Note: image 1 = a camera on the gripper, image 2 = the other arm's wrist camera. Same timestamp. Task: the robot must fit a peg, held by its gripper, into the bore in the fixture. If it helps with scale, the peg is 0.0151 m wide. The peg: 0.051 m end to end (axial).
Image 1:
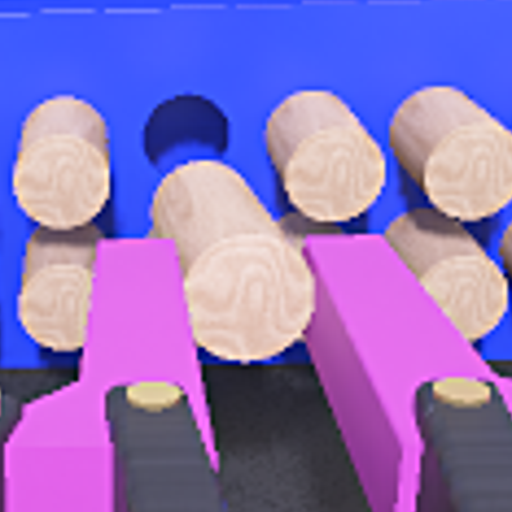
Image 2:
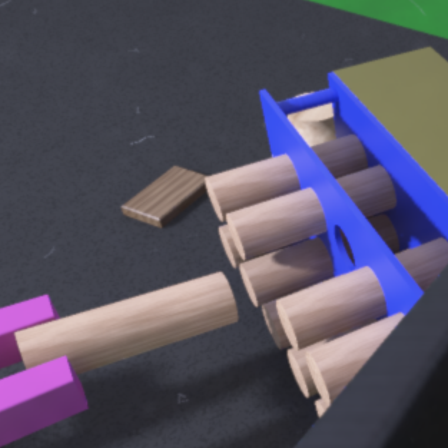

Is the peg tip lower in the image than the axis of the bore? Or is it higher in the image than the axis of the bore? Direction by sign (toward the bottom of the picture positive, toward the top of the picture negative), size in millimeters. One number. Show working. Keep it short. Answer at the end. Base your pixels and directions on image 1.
Tip at (202, 211), bore at (186, 138)
Gap along the axis ≈ 36.1 mm
Pushed straight in, it lands at (186, 151)
Its miss has a component of 13.7 px toward the bottom of the picture
Scale that way ≈ 5.67 px/mm
Offset = 13.7 / 5.67 = 2.4 mm
Answer: 2.4
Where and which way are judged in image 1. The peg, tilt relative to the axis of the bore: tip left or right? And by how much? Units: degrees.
Left, 1°
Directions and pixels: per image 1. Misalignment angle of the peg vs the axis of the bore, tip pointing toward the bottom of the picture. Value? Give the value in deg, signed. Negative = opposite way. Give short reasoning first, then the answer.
Tip at (202, 211)
50 mm back along its center line: (246, 296)
If it were straight, that would be at (235, 335)
The difference has a component of 38.4 px toward the top of the picture
At about 8.08 px/mm, that's 38.4 / 8.08 = 4.8 mm
Its tail end leans asin(4.8 / 50) = 6° that way, so its tip points toward the bottom of the picture
Answer: 6
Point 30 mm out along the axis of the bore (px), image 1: (199, 184)
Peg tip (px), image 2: (228, 296)
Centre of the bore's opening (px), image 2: (344, 248)
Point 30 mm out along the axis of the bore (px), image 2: (247, 283)
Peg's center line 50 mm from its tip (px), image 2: (29, 359)
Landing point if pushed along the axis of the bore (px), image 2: (345, 253)
